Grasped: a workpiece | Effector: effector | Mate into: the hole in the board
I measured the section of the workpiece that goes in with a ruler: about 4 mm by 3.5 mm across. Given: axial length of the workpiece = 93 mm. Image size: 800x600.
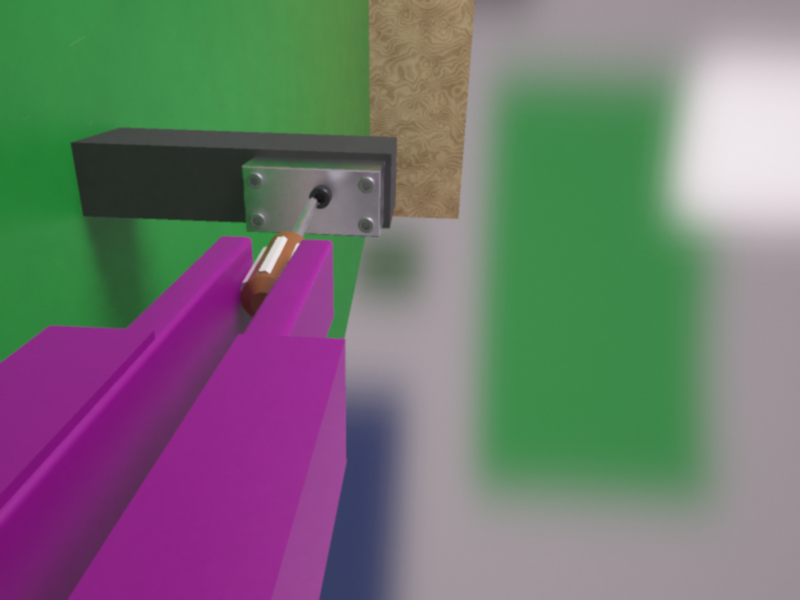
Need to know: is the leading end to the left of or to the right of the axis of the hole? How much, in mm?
0.1 mm left

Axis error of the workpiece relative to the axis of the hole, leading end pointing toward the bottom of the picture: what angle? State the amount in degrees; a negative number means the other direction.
-1

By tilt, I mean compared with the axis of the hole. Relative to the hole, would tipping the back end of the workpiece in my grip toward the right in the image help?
No

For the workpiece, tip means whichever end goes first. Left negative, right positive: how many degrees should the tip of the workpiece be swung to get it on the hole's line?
3°

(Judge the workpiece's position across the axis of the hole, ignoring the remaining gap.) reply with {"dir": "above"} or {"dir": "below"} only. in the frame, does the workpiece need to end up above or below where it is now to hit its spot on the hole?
{"dir": "below"}

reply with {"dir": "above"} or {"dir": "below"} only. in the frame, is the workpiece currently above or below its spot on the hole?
{"dir": "above"}
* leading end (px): (312, 202)
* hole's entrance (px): (319, 198)
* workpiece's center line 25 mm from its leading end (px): (303, 221)
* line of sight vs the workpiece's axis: 17°
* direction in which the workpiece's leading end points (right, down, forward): [0.00, -0.41, 0.91]
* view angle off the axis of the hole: 17°
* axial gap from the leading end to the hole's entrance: 14.8 mm
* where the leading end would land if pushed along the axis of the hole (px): (318, 193)
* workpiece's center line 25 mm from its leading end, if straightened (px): (299, 220)
